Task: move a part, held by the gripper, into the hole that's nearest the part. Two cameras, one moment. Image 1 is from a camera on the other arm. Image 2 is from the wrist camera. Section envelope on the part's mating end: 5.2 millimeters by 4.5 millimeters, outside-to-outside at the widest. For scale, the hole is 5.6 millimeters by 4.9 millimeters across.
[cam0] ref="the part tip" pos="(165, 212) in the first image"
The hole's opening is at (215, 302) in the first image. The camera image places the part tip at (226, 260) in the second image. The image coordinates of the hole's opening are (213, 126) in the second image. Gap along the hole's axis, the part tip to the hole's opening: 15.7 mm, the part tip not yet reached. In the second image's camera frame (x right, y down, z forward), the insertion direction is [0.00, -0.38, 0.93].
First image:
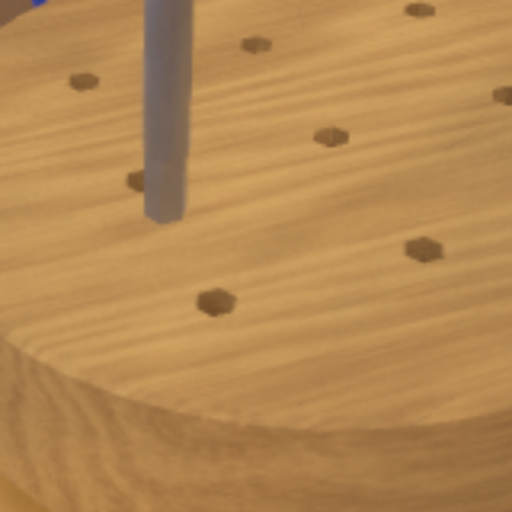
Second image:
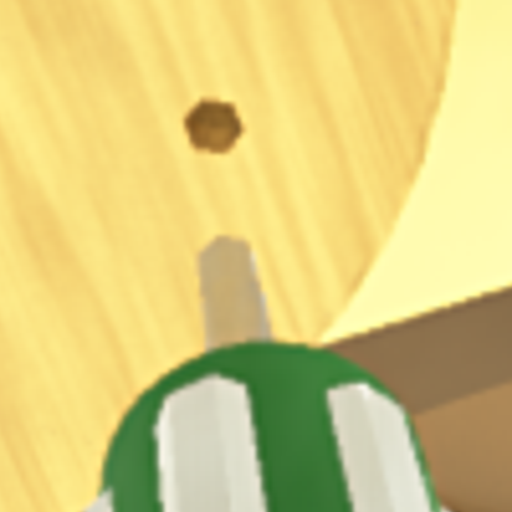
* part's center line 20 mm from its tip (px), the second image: (241, 356)
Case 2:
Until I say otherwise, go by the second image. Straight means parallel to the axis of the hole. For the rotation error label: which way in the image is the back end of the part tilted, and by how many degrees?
Right, 5.7°
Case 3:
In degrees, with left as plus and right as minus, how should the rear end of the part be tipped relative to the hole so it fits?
+5.7°
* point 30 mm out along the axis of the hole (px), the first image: (215, 99)
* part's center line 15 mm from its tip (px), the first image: (166, 112)
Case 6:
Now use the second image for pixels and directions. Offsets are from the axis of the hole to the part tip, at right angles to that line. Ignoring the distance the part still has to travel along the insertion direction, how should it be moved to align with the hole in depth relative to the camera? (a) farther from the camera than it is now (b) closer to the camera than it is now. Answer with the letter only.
b
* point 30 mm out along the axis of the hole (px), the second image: (193, 262)
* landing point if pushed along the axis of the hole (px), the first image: (167, 312)
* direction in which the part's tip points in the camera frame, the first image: [0.02, 0.72, 0.70]
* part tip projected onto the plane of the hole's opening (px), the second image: (234, 190)
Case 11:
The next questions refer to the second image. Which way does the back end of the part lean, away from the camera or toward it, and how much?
Toward the camera, 2.7 degrees.
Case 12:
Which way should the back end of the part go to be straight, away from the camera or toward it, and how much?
Away from the camera, 2.7 degrees.
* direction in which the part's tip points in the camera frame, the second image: [-0.10, -0.34, 0.93]
